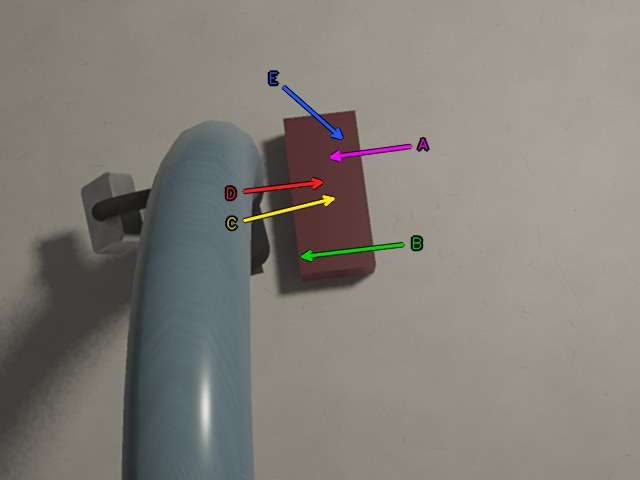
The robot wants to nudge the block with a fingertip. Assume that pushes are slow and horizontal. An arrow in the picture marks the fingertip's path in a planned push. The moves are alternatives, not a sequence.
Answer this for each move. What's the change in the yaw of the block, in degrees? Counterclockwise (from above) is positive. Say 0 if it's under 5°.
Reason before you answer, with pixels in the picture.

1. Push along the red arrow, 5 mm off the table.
Center of mass: [328, 196]
Path: [244, 191] to [321, 182]
Looking along the push, its line passes 17 mm left of the center of mass.
Pushing on the left turns it clockwise.
Answer: -19

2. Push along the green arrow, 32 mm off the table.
Center of mass: [328, 196]
Path: [402, 244] to [302, 256]
Looking along the push, its line passes 51 mm left of the center of mass.
Pushing on the left turns it clockwise.
Answer: -40

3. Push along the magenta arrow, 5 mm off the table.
Center of mass: [328, 196]
Path: [410, 146] to [331, 157]
Looking along the push, its line passes 38 mm right of the center of mass.
Pushing on the right turns it counterclockwise.
Answer: 19
